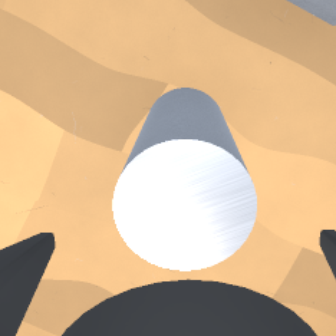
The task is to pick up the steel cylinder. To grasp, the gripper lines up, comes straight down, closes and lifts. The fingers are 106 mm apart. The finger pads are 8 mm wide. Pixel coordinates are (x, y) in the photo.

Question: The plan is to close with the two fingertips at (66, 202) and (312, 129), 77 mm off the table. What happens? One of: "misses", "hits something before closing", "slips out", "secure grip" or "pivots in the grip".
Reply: secure grip
